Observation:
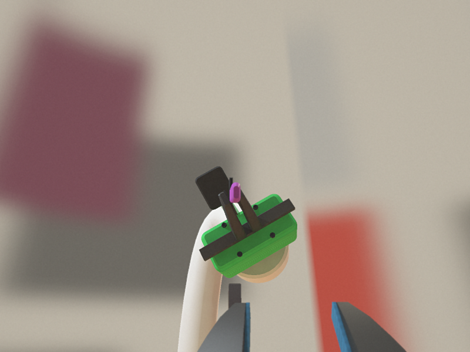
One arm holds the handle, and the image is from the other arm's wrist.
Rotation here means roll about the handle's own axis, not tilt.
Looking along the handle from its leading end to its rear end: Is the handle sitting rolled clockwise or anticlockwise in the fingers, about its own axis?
clockwise
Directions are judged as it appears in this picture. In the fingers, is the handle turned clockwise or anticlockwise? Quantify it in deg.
clockwise, 30°
